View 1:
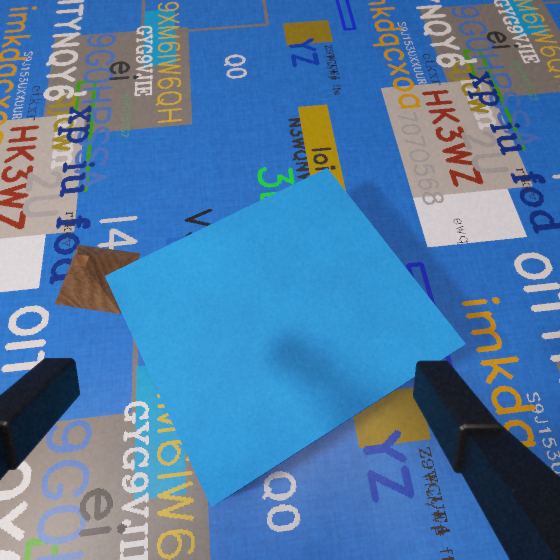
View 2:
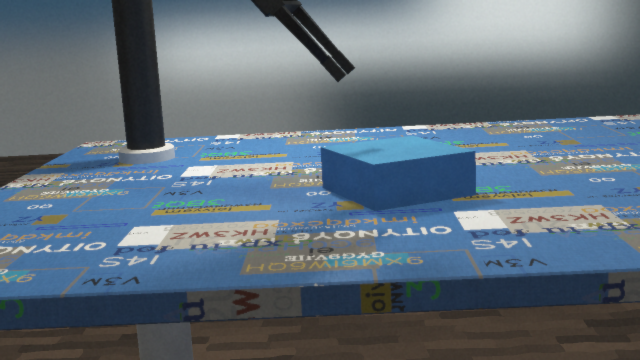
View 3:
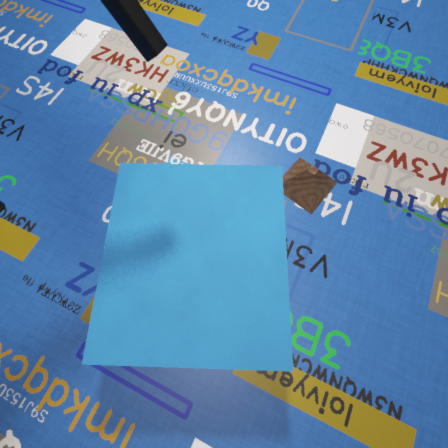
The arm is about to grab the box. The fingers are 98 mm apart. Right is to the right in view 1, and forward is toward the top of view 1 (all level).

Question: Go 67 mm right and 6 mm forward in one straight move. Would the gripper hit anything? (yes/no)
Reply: no
